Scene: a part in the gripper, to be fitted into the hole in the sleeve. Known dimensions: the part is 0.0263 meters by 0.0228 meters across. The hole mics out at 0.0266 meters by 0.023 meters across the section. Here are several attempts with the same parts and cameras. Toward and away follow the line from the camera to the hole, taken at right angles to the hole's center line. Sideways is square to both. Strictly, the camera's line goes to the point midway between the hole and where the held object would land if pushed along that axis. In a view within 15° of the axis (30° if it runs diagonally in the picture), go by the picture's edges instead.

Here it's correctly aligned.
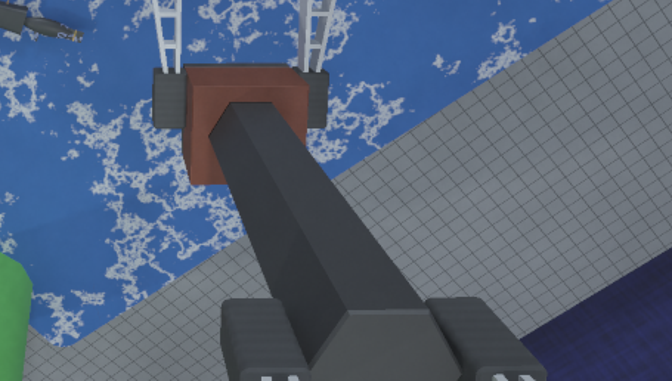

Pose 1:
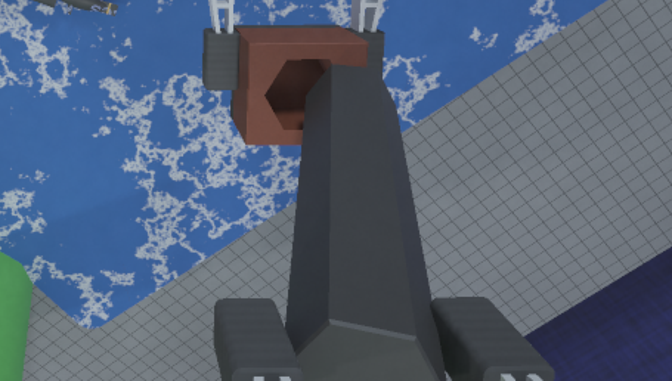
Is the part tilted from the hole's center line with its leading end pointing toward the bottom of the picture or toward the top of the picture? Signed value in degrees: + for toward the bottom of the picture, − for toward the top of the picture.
-9

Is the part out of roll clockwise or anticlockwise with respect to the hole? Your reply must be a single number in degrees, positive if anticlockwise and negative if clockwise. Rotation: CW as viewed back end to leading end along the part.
-1

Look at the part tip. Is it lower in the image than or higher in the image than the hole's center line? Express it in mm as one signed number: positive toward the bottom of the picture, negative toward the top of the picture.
0
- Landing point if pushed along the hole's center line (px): (346, 95)
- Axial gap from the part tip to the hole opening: 4 mm
